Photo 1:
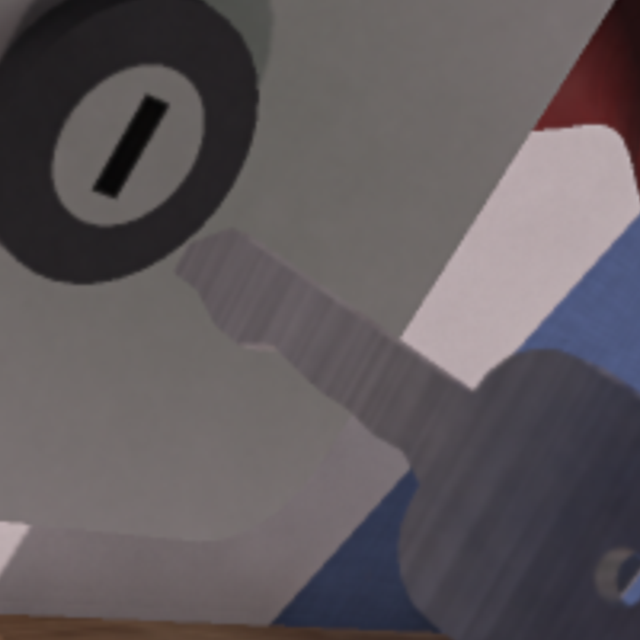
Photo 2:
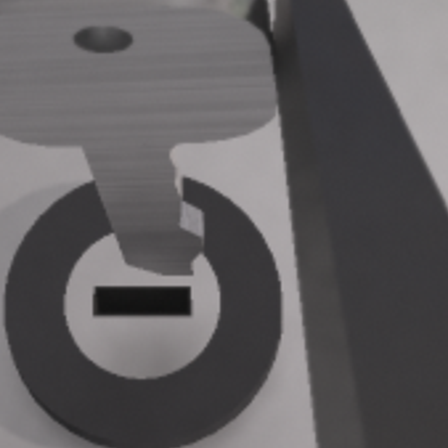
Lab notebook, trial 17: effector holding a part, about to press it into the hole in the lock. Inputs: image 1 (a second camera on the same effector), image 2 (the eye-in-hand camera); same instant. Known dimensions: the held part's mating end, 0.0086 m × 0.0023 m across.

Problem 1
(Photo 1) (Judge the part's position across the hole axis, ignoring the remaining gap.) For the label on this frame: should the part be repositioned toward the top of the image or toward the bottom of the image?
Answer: Top

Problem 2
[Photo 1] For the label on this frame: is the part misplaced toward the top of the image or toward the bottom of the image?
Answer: Bottom

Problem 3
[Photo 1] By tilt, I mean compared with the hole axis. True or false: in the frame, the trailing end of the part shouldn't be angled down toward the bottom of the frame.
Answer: False

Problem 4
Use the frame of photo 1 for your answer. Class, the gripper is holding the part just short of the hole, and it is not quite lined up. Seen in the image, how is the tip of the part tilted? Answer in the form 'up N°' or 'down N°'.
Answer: down 4.1°
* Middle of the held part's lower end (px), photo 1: [190, 261]
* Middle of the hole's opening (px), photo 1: [130, 147]
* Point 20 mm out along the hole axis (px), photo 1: [284, 276]
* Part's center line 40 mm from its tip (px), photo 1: [559, 526]
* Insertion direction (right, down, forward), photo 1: [-0.71, -0.60, 0.38]
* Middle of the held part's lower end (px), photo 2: [179, 262]
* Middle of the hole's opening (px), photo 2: [142, 301]
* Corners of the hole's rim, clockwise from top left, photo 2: [93, 285], [191, 285], [191, 316], [92, 316]
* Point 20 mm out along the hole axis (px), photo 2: [129, 223]
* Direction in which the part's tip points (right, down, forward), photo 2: [0.14, 0.54, 0.83]
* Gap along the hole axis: 11.8 mm
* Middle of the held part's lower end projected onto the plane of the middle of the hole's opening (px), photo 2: [183, 306]
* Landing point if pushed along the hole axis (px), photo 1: [103, 185]

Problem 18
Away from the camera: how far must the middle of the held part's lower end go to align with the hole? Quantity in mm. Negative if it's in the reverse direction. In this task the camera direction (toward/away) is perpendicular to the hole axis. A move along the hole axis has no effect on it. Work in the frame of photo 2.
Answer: +1.0

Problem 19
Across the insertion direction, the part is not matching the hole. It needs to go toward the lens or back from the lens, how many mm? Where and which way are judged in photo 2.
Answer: Back from the lens, 1.0 mm.
